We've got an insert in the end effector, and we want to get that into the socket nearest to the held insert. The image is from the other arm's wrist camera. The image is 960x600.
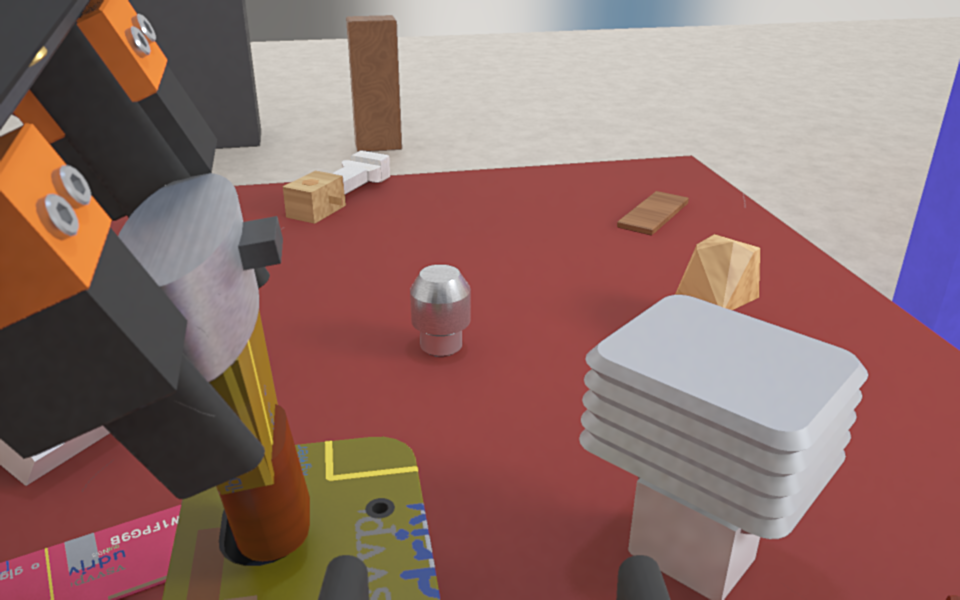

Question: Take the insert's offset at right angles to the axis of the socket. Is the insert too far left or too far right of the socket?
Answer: right

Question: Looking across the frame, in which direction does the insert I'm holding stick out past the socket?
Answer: To the right.

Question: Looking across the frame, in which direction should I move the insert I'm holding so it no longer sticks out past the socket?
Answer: To the left.

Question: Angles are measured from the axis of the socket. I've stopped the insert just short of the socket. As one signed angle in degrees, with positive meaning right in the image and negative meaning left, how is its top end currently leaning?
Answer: -7°

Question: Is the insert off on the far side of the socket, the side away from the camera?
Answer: No
